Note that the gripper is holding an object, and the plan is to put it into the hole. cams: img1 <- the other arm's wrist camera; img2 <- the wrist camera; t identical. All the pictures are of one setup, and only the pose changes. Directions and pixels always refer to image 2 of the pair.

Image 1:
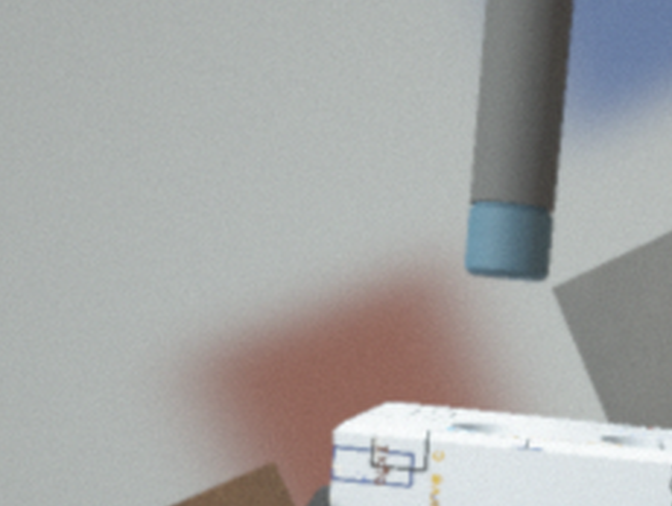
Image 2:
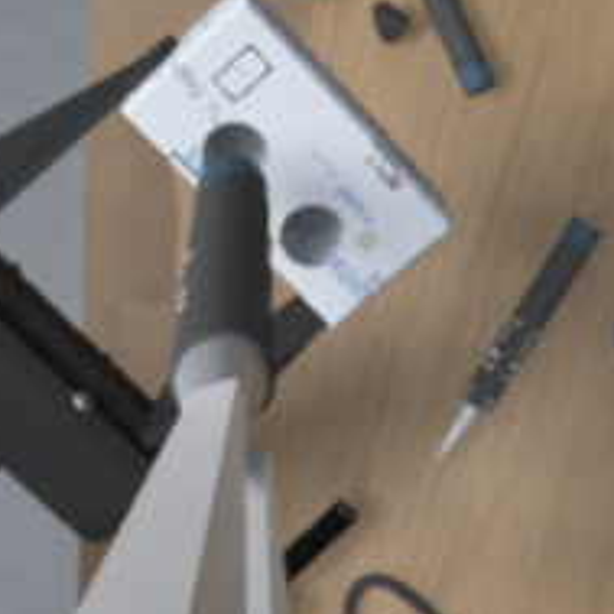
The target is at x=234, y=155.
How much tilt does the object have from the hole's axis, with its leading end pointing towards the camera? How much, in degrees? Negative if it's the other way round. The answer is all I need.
0
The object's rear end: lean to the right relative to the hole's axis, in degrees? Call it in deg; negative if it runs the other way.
0
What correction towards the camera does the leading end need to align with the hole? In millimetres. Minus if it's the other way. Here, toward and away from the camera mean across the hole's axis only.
0.0
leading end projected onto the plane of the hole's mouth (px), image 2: x=234, y=155
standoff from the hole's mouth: 23.9 mm

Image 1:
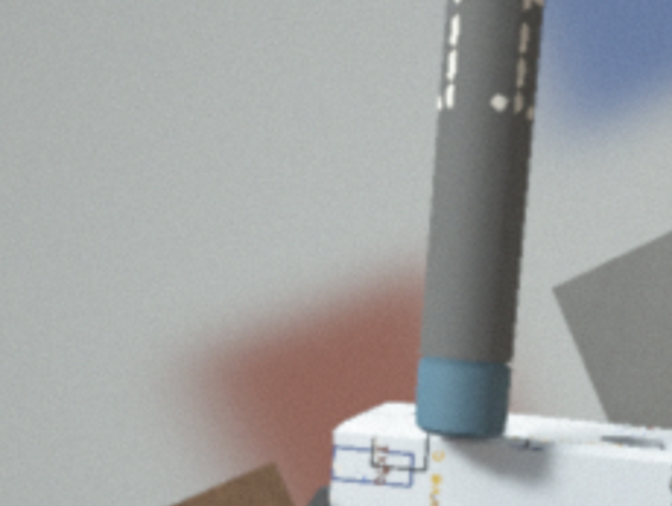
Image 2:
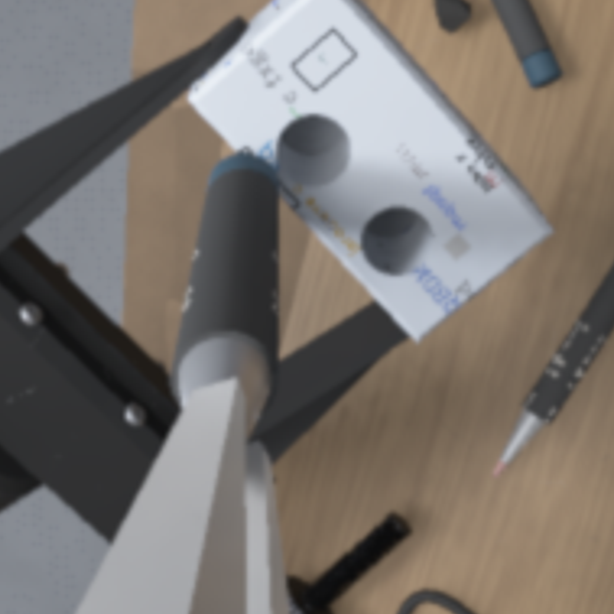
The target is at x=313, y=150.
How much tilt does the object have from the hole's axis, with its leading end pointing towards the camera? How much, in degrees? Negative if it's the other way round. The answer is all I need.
0
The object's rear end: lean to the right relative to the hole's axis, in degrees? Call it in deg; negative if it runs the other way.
0
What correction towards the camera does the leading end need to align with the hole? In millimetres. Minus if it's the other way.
6.7
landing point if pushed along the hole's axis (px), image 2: x=244, y=184
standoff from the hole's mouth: 0.6 mm

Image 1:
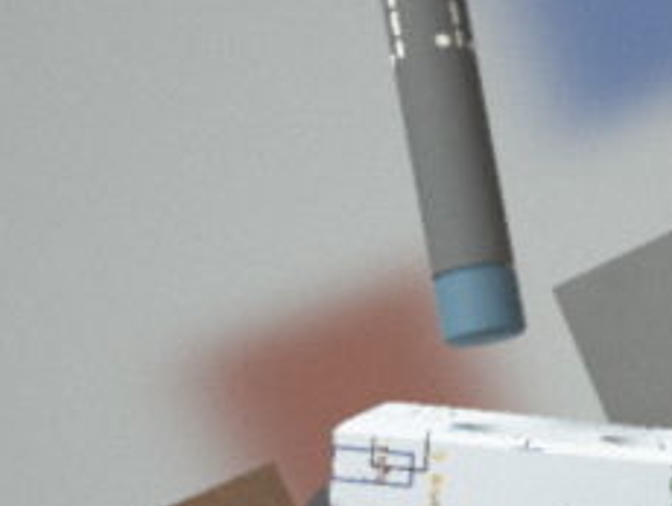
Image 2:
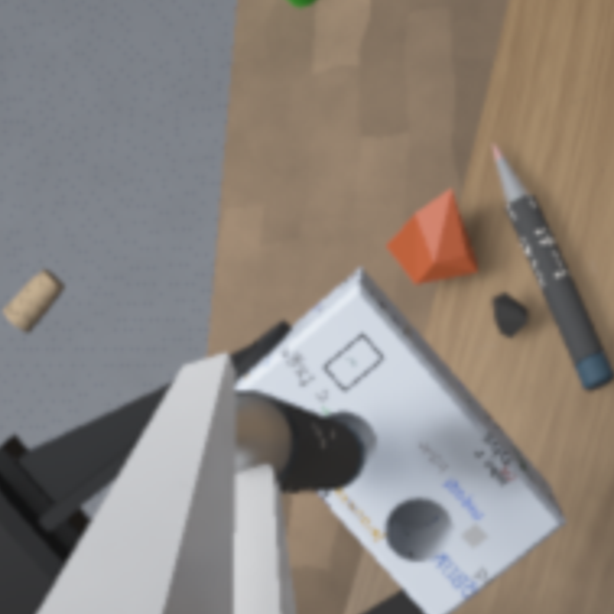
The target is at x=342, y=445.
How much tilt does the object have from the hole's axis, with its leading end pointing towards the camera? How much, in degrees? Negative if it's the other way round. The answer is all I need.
-16
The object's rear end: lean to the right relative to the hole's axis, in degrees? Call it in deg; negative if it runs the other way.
-7
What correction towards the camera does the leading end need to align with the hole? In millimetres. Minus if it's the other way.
-1.3
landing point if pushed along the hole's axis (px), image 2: x=334, y=437
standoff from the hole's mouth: 13.9 mm

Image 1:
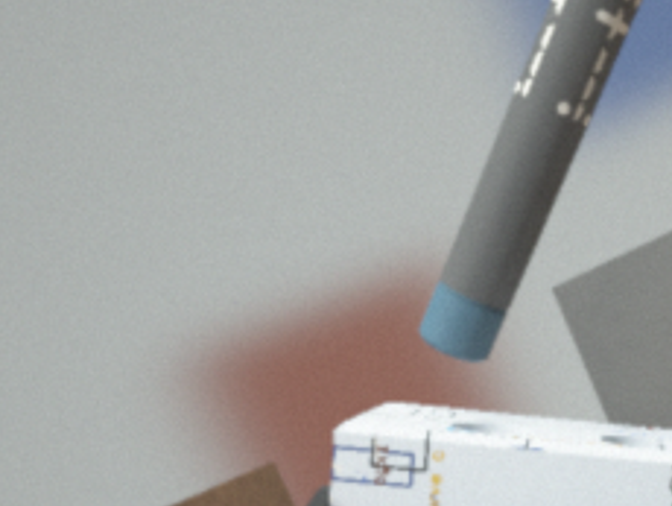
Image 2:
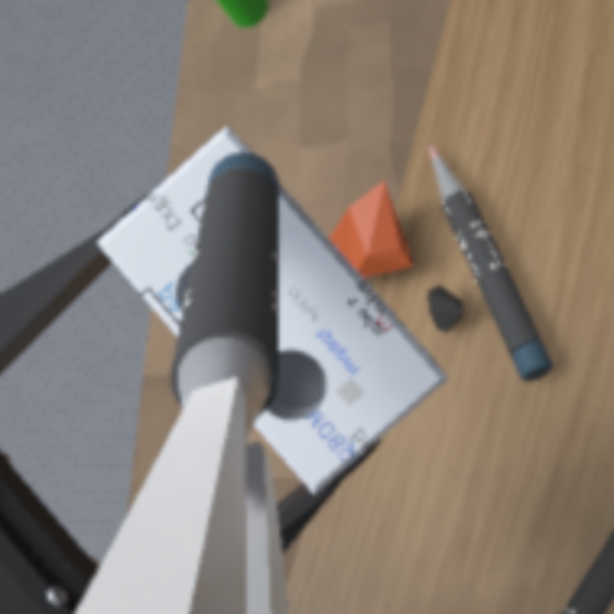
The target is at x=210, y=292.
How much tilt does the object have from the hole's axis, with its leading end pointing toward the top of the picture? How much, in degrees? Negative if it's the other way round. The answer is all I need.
21
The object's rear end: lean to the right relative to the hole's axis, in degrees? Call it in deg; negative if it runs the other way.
4
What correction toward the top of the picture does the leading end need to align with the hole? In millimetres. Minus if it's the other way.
-20.2
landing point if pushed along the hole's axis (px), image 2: x=250, y=188
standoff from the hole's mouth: 11.3 mm

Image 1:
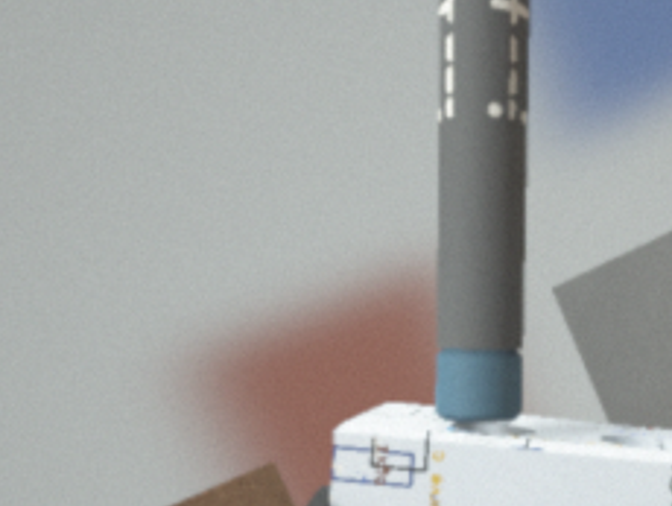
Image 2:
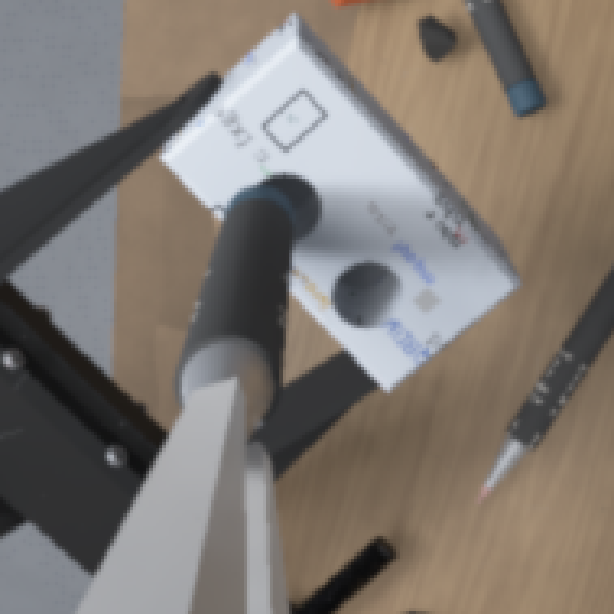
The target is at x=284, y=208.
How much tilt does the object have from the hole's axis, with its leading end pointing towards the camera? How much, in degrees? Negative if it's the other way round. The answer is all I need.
-4
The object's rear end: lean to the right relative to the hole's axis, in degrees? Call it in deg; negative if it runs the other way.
-2
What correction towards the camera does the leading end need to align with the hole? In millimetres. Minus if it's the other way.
1.5
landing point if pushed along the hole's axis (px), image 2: x=260, y=215
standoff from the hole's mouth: 1.7 mm
